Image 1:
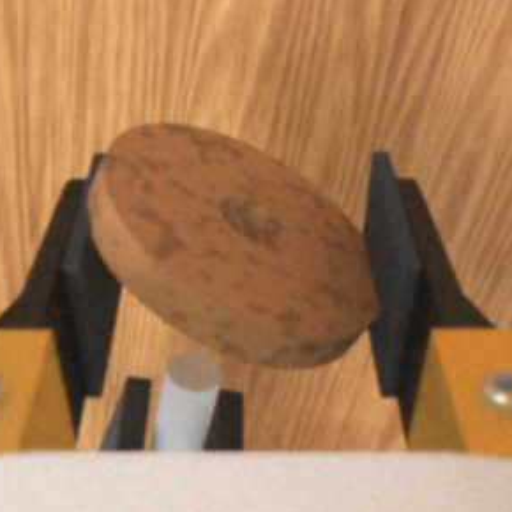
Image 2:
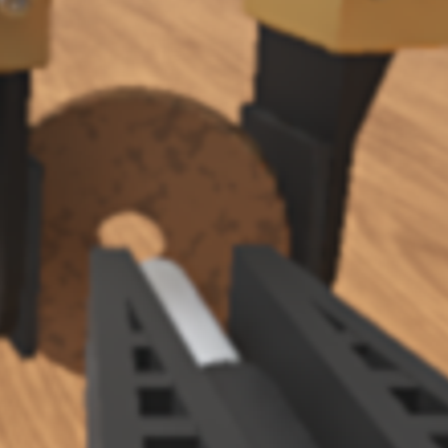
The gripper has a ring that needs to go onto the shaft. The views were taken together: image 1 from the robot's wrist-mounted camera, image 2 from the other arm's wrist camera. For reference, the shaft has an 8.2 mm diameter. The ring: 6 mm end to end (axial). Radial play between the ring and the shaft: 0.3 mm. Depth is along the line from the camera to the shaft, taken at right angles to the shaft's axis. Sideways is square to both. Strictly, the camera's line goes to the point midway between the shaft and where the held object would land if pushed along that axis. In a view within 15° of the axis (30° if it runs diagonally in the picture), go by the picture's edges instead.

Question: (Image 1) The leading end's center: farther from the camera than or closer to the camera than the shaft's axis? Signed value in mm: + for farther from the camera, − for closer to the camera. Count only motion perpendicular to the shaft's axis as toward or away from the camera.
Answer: 1.8

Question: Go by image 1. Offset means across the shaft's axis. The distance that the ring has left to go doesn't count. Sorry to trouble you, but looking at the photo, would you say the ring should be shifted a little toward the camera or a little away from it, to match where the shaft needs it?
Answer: toward

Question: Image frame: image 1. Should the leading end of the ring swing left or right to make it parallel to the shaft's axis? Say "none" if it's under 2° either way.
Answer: right

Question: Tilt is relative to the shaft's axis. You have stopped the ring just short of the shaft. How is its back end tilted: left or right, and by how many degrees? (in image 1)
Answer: Right, 15.8°

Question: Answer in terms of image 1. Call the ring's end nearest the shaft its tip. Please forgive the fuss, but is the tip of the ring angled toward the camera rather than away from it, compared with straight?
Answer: Yes

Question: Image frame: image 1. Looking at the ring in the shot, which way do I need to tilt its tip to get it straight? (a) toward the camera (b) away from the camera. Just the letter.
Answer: b

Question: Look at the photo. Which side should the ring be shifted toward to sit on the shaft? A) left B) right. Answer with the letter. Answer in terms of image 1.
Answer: A
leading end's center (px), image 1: (230, 253)
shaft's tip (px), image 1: (193, 370)
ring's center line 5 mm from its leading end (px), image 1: (247, 225)
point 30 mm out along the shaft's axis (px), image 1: (233, 197)
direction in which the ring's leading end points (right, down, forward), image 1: [-0.45, 0.69, 0.57]
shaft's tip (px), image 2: (153, 292)
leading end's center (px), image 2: (129, 246)
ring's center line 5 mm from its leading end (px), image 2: (133, 234)
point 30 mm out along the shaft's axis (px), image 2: (106, 211)
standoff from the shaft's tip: 20.5 mm
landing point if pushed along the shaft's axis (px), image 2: (164, 305)
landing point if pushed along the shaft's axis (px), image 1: (203, 364)

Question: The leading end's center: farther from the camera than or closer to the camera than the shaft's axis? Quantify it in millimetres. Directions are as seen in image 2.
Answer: 2.1 mm farther

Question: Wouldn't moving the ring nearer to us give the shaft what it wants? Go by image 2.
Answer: Yes

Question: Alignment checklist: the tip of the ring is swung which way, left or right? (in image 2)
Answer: left

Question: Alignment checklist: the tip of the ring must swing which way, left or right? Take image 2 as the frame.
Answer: right
